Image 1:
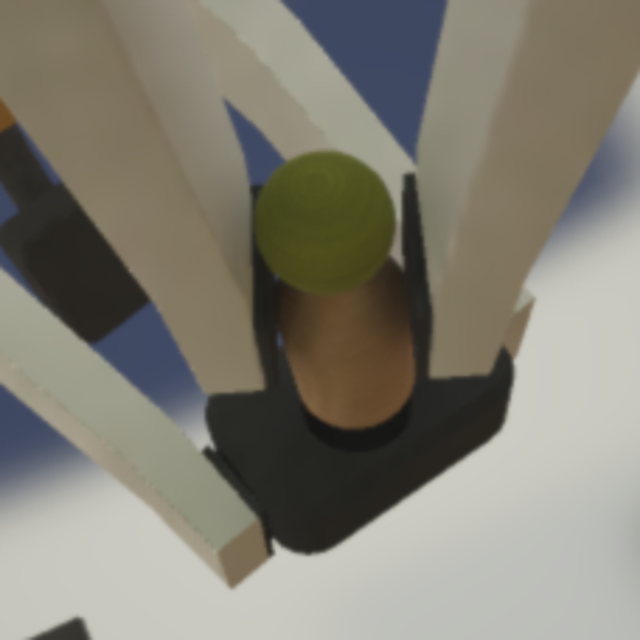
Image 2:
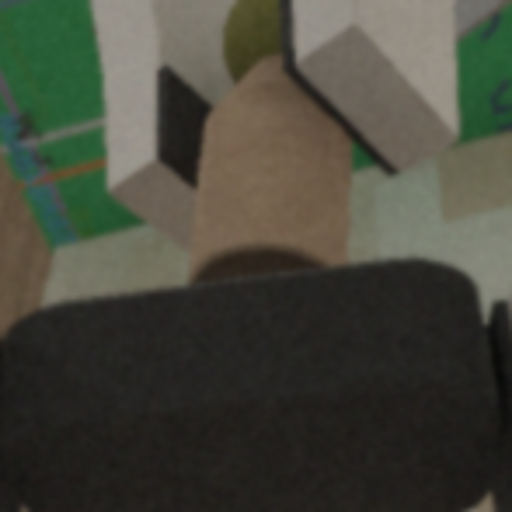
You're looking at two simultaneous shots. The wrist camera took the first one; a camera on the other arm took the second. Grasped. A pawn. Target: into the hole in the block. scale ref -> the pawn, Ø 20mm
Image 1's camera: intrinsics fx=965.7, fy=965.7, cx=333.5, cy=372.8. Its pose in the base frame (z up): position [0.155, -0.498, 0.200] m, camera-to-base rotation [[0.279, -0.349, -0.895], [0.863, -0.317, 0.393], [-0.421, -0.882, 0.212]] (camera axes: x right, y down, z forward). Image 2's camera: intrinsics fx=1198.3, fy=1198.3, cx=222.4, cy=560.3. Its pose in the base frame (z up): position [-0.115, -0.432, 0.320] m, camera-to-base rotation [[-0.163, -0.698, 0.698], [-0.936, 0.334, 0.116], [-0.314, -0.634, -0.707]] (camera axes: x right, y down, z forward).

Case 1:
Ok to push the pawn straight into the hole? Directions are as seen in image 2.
Not yet. Tilt the pawn's rear end 7 degrees left and 4 degrees towards the camera, pivoting on its leading end. Then guide it straight in.

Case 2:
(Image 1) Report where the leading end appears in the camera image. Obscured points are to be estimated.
(355, 374)

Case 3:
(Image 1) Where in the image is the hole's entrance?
(357, 401)

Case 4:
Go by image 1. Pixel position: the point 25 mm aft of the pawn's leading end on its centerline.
(341, 304)

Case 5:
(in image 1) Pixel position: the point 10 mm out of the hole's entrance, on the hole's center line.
(355, 372)

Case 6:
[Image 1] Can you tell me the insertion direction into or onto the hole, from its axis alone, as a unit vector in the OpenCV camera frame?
[0.05, 0.52, 0.85]

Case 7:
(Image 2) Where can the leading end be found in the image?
(265, 301)

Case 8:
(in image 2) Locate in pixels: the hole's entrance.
(270, 364)

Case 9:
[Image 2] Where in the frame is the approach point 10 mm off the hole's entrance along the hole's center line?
(265, 296)

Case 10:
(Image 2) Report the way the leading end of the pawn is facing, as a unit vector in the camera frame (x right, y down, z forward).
[-0.08, 0.89, -0.46]

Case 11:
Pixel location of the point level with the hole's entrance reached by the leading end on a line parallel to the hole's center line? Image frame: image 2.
(270, 365)

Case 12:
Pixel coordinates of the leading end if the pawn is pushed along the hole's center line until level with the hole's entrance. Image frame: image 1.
(357, 401)

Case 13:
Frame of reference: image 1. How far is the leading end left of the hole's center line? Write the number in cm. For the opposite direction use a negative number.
0.00

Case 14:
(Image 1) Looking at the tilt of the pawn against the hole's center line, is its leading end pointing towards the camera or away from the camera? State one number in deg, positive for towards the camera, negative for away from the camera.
-7
